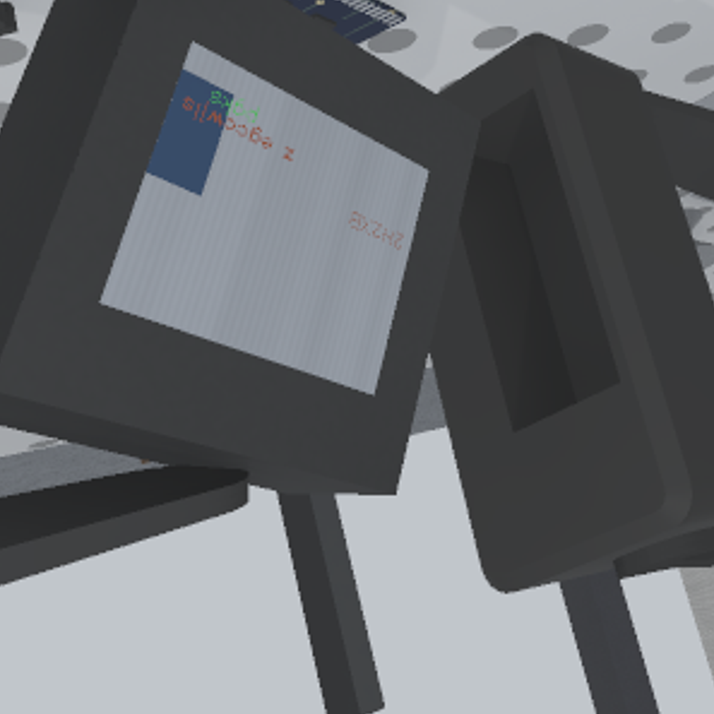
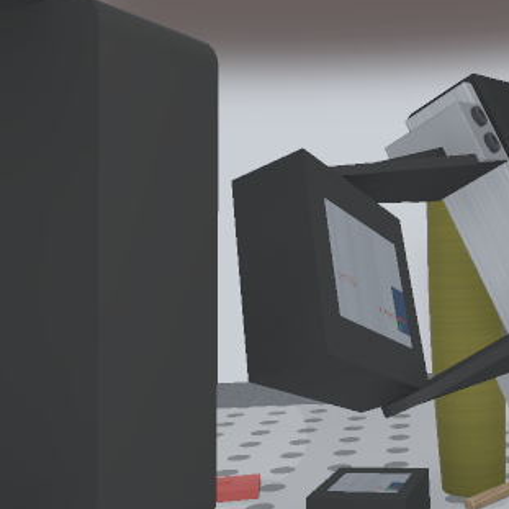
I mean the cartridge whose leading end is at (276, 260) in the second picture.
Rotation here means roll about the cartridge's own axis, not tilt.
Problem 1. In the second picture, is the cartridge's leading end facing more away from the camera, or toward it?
toward

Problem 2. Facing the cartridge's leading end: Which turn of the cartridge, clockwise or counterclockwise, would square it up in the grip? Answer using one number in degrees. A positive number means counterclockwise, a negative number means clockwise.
+8
